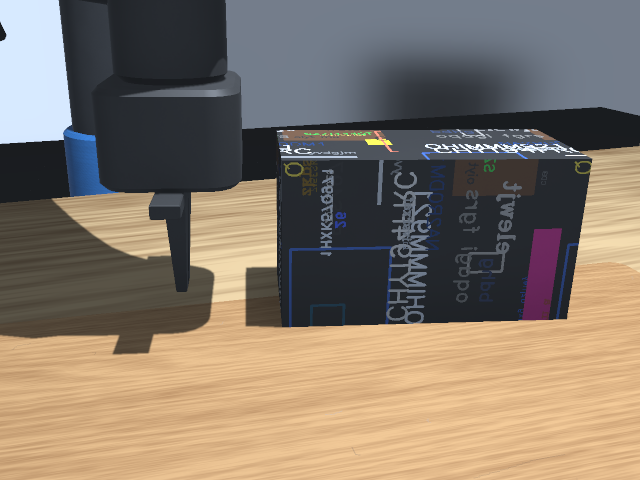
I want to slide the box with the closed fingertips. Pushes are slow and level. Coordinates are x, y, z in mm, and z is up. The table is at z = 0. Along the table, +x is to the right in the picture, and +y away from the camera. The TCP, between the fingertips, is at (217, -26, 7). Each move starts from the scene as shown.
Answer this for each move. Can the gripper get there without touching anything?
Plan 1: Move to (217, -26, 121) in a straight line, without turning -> Yes
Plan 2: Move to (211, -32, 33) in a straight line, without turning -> Yes
